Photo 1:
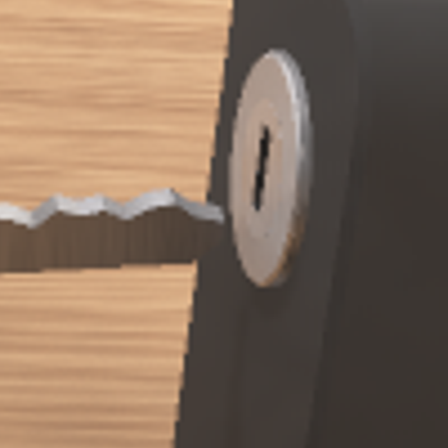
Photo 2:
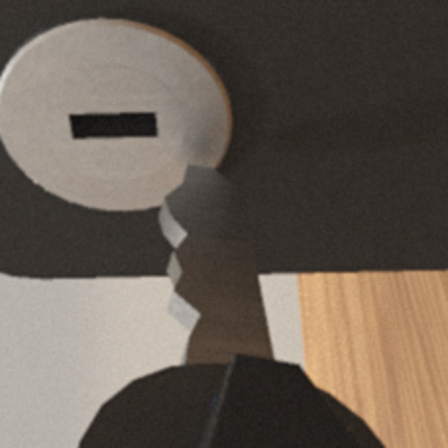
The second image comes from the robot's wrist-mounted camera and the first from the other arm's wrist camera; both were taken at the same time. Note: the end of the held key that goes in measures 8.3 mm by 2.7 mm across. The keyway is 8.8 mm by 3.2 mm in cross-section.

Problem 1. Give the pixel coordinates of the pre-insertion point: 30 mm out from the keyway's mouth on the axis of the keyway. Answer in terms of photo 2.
(77, 363)

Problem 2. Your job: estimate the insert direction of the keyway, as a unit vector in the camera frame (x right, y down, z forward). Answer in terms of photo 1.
[1.00, 0.04, 0.08]

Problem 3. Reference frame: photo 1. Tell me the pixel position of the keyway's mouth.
(261, 169)

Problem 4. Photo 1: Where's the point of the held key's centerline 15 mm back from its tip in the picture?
(78, 231)

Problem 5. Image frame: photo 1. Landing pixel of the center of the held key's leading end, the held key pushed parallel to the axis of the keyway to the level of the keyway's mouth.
(238, 223)

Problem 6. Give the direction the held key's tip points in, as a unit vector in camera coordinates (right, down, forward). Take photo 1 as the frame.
[1.00, -0.06, 0.01]

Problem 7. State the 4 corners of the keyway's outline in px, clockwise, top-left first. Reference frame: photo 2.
(68, 113), (156, 111), (158, 136), (72, 139)

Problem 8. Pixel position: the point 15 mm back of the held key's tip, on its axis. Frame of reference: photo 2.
(211, 284)

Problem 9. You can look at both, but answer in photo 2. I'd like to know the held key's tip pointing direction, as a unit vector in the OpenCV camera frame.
[-0.11, -0.66, 0.75]

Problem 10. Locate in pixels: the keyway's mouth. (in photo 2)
(113, 125)

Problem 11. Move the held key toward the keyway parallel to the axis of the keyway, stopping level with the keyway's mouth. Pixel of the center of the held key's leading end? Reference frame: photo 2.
(196, 164)

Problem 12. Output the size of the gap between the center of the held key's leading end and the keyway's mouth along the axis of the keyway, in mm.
2 mm

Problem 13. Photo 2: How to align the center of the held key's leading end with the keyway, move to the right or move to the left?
left

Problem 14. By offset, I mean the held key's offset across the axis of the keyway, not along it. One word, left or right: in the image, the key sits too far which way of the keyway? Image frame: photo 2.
right

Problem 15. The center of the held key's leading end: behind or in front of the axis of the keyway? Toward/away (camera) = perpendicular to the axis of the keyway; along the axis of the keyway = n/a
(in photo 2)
behind

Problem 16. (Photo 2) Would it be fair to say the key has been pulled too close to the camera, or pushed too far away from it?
pushed

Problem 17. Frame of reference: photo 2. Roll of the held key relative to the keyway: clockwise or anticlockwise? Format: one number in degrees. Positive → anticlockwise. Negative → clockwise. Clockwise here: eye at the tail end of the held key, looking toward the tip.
-17

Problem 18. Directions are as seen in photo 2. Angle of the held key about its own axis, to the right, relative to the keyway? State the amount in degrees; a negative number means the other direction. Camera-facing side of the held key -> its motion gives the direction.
17

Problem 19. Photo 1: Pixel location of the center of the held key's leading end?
(221, 223)

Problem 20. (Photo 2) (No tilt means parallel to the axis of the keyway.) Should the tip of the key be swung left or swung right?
It should be swung right.

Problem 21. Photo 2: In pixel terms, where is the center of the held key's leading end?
(196, 175)

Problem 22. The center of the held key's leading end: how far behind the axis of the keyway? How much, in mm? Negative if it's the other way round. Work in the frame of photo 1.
8

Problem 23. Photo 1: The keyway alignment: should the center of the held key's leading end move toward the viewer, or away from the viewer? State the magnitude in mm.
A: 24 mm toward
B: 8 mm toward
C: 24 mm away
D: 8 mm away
B
